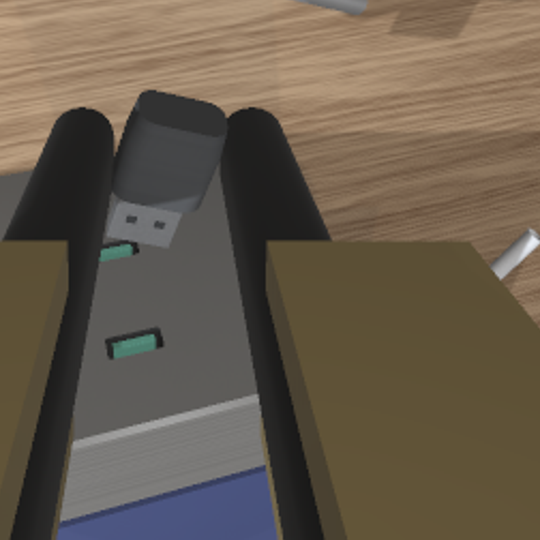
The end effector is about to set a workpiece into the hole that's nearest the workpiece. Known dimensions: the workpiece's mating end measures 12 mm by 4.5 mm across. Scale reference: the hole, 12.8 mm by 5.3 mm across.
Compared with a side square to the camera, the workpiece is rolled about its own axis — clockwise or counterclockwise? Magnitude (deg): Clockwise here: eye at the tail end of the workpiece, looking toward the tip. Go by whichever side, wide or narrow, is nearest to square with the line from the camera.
Counterclockwise, 14°
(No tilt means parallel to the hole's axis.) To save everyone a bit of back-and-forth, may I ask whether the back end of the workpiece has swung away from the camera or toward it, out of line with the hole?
Away
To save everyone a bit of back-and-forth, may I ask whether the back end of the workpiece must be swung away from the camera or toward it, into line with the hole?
Toward
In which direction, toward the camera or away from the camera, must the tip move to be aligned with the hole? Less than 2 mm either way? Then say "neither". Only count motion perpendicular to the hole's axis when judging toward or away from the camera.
Away
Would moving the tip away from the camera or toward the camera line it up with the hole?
Away
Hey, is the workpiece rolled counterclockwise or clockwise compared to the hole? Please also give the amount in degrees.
Clockwise, 14°
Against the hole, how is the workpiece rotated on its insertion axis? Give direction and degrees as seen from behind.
Clockwise 14°
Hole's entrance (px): [134, 342]
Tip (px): [137, 234]
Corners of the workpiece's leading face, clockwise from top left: [107, 219], [168, 230], [168, 249], [106, 237]
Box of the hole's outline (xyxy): [104, 326, 165, 360]
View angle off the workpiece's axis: 44°
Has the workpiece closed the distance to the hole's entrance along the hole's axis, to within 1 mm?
No
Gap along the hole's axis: 40.3 mm
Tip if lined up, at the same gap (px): [128, 223]
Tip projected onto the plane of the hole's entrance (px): [142, 353]
